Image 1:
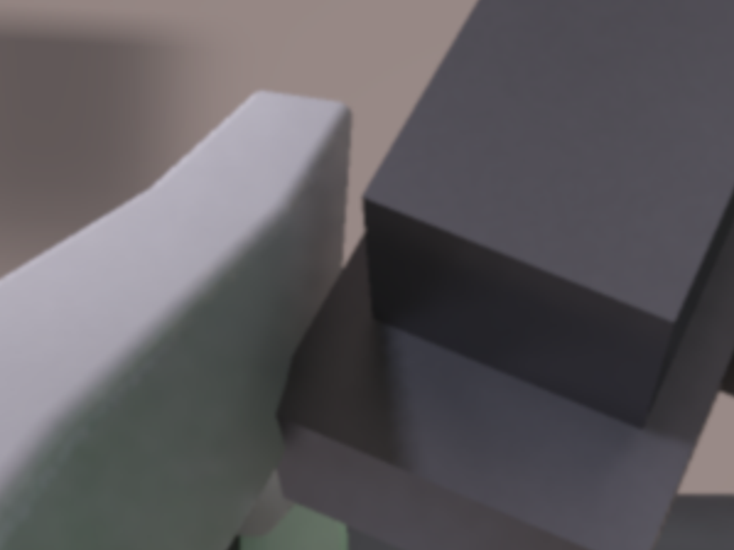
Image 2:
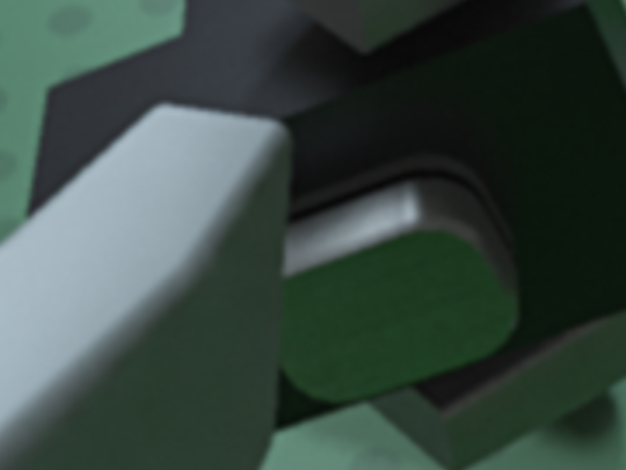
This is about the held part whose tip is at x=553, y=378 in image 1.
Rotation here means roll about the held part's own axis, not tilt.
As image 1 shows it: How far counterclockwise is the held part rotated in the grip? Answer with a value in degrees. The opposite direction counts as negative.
-16.1

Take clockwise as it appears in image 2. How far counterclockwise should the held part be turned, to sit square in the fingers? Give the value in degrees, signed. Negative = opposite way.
-16.1
